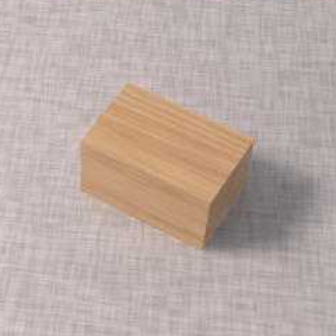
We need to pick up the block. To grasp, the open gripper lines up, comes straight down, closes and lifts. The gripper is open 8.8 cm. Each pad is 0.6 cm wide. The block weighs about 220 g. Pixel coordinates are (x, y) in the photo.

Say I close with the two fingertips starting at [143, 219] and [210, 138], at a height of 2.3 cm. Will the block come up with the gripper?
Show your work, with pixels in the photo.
Way in: clear.
The fingers overlap it by 3.4 cm from their tips.
Width at the pads: 6.4 cm
Once gripped, the pads press on it head-on.
Weight: about 220 g
Center of mass: [164, 165], 1.1 cm horizontally from the middle of where it's gripped
The pads can hold that.
Answer: Yes.
